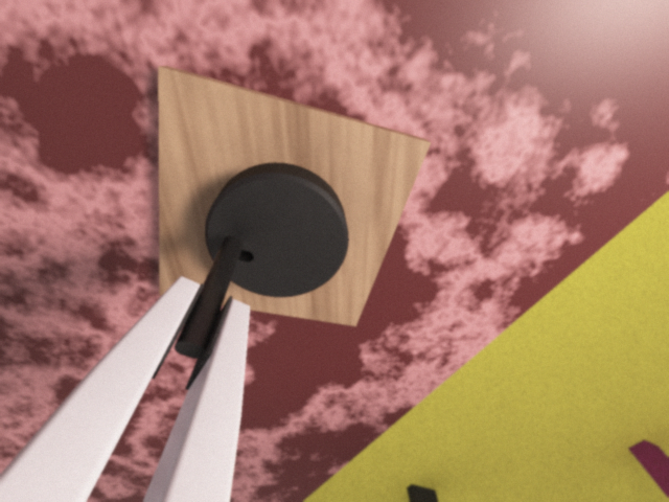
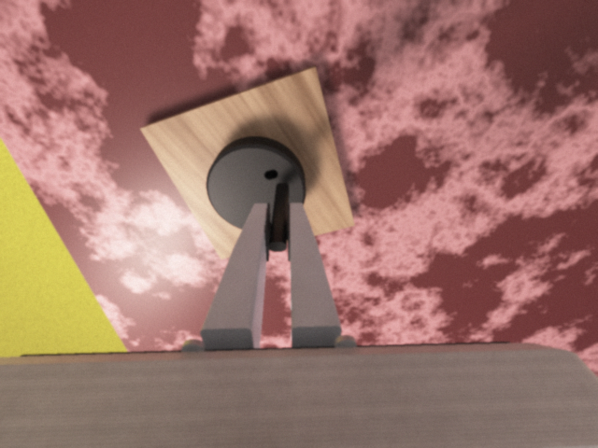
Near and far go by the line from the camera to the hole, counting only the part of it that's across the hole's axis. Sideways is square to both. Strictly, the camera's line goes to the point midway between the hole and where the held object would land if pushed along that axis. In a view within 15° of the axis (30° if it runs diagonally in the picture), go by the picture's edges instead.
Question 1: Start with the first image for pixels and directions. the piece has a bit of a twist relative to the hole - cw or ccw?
cw
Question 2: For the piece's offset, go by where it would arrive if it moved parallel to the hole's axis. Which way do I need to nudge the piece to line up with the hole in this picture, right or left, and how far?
Right, 5.5 mm
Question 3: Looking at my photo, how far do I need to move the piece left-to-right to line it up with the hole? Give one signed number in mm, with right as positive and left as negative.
+5.5 mm
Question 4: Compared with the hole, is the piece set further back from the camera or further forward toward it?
Further forward
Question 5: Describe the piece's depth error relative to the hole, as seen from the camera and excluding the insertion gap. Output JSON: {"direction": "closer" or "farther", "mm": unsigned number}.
{"direction": "closer", "mm": 6.7}
